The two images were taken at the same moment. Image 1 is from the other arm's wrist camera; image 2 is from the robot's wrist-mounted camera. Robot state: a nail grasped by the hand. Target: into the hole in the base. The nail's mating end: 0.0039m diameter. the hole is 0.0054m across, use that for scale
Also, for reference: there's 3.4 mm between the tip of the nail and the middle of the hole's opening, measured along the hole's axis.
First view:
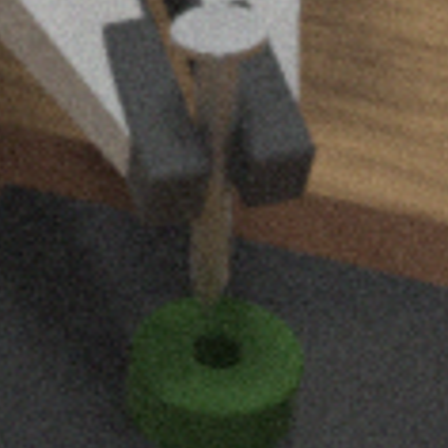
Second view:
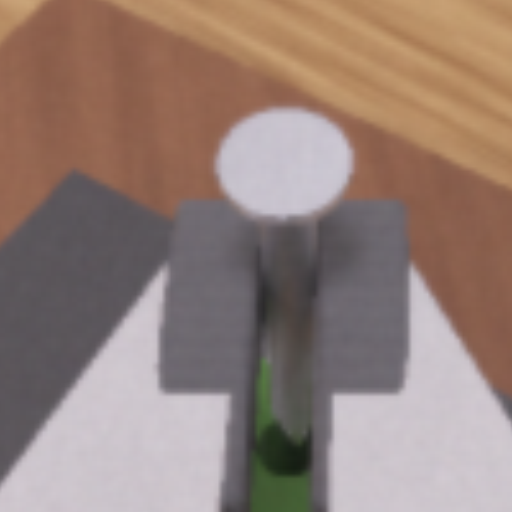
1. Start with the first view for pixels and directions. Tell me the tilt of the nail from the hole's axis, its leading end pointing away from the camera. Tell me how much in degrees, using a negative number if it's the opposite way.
-2
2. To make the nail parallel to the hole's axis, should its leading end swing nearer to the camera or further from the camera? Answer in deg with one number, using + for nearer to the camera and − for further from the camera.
-2
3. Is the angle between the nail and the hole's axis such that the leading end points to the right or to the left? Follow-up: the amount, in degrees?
4° right
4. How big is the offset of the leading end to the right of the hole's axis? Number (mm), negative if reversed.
-1.5
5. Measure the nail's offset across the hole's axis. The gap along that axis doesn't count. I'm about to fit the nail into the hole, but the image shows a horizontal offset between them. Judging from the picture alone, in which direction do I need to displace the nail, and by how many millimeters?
Right, 1.5 mm.
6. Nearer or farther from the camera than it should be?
farther
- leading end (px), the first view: [207, 318]
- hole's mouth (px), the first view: [217, 350]
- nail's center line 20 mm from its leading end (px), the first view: [213, 164]
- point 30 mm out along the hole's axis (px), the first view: [251, 123]
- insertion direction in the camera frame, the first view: [0.05, 0.72, 0.70]
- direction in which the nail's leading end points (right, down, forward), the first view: [0.11, 0.74, 0.66]
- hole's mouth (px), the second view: [290, 446]
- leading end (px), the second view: [297, 441]
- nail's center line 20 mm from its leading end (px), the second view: [290, 295]
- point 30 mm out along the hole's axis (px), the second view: [256, 203]
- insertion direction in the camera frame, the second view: [0.05, 0.75, 0.66]
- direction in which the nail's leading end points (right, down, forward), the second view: [0.00, 0.71, 0.70]
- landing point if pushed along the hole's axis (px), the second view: [300, 465]
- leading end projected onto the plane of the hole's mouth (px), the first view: [204, 341]
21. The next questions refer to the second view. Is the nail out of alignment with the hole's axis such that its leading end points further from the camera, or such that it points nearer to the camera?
further
